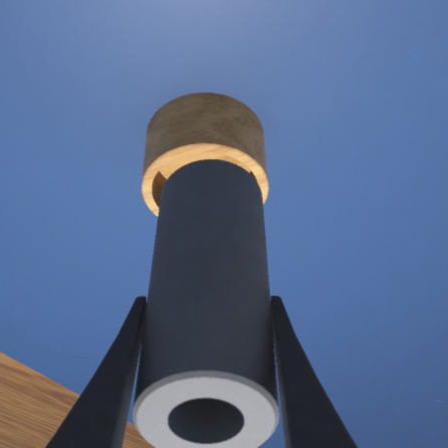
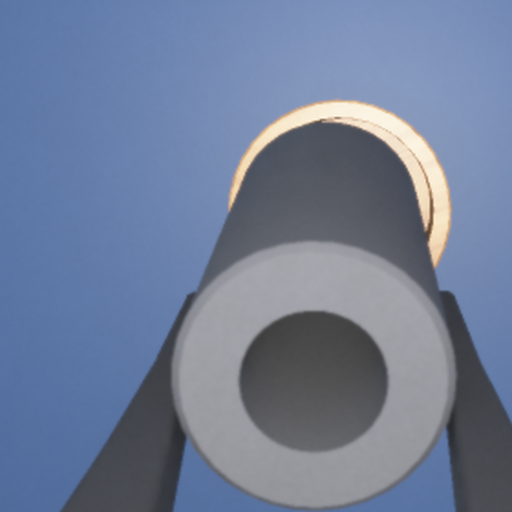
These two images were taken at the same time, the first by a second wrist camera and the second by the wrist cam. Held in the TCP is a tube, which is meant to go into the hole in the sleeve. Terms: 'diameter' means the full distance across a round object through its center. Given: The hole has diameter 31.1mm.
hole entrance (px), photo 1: x=205, y=191
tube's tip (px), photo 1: x=211, y=201
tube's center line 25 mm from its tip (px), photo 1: x=210, y=260
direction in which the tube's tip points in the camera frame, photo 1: [-0.01, -0.61, 0.79]
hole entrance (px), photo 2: x=339, y=211
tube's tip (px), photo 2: x=327, y=210
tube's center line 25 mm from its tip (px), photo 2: x=324, y=253
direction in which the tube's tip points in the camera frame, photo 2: [-0.01, -0.18, 0.98]
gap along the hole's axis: 3.8 mm
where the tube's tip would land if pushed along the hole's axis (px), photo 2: x=328, y=209
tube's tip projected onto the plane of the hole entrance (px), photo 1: x=211, y=192
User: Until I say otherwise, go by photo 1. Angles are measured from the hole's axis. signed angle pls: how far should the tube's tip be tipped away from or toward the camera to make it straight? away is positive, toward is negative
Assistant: -10.4°
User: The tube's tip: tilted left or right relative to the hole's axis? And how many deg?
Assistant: right, 1.3°
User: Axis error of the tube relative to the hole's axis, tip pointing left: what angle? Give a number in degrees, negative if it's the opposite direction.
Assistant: -1.3
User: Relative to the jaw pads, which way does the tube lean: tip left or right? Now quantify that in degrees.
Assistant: 0.0°
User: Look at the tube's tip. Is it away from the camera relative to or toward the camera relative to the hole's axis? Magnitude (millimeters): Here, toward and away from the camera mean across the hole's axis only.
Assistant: away, 0.3 mm
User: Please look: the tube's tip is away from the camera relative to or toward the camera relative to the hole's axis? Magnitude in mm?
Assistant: away, 0.3 mm
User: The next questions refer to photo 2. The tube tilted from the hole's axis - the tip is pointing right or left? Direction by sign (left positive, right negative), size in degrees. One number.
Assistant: 1.1
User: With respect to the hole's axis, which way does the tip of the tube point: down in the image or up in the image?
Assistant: up
